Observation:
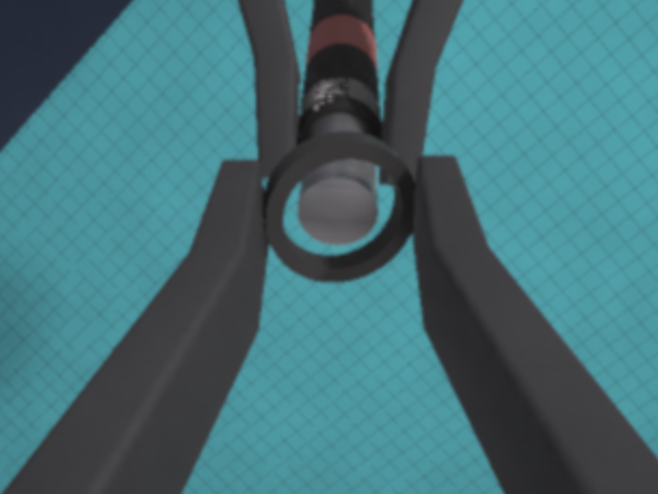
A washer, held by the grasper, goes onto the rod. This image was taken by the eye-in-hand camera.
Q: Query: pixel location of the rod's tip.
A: [337, 213]
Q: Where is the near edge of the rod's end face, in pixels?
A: [338, 178]
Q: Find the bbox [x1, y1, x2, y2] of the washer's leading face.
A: [262, 130, 409, 268]
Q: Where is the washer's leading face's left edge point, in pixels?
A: [261, 210]
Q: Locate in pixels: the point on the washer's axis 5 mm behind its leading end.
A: [343, 215]
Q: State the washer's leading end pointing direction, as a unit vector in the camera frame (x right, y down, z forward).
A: [-0.23, -0.54, 0.81]
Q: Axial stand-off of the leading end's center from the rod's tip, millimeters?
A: 4.0 mm
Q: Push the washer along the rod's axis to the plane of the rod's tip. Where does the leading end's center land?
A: [337, 192]
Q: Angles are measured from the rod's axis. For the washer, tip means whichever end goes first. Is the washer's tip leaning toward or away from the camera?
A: It's leaning away from the camera.
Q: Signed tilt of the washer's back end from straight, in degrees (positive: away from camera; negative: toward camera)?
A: -7.7°
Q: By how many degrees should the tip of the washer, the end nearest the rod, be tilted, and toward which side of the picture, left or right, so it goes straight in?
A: 14.1° to the right
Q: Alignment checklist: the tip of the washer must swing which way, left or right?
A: right
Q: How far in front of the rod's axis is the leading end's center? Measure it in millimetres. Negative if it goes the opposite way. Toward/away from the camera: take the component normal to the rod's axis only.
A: 5.0
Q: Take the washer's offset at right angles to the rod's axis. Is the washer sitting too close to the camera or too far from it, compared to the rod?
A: Too close
